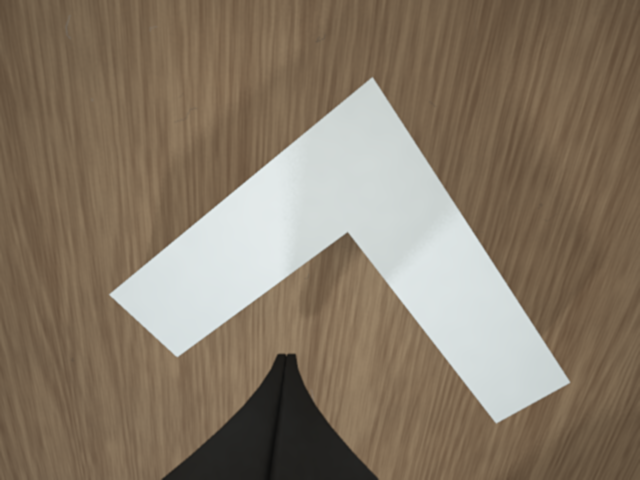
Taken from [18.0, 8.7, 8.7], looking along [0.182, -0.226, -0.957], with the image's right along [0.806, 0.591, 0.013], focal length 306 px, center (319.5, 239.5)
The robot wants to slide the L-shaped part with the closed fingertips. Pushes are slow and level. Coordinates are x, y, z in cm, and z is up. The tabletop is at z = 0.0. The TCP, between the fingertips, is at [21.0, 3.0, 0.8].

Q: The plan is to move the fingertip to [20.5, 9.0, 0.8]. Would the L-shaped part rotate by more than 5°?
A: No.
